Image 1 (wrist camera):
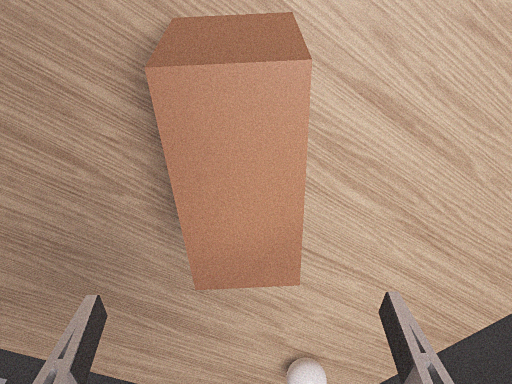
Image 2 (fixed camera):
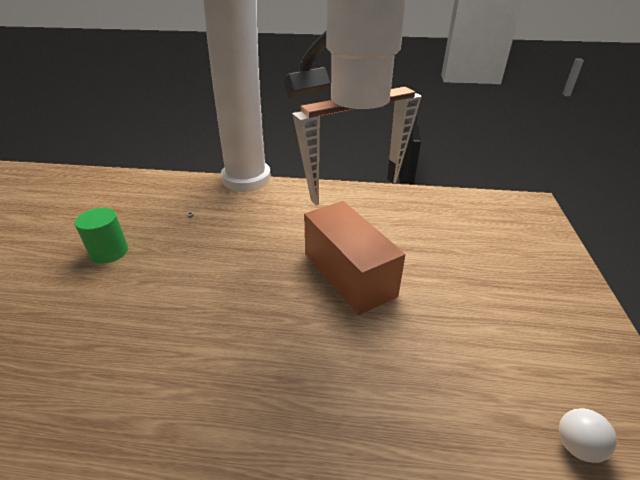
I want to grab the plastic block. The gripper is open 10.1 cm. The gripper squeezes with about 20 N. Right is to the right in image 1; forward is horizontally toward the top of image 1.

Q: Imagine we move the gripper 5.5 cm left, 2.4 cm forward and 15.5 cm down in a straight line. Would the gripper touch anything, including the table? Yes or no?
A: Yes
